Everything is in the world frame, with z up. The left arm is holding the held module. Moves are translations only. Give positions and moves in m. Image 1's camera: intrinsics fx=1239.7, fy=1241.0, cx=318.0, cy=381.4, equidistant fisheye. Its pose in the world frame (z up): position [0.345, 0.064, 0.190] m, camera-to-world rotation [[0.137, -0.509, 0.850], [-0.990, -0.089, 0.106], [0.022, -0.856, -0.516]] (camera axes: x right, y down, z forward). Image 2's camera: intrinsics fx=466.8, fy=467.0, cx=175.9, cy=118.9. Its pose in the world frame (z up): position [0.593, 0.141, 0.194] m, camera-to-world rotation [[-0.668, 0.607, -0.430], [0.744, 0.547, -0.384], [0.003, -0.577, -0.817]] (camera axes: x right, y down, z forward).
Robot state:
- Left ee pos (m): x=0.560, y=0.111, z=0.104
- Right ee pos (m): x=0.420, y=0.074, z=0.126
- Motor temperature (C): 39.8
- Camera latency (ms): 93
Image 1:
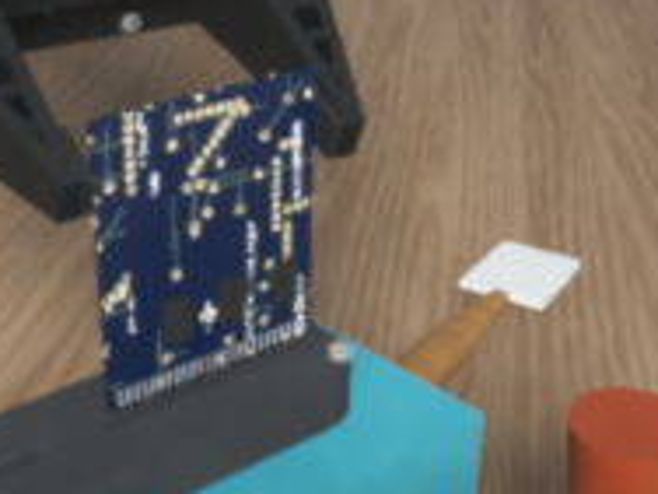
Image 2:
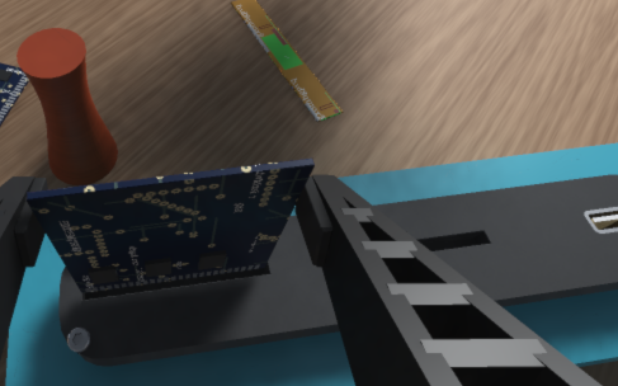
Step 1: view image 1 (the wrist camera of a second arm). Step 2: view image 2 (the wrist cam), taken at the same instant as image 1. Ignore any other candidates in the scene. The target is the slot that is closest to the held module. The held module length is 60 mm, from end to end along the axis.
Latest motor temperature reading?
39.8 C
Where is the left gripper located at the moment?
x=0.560, y=0.111, z=0.104
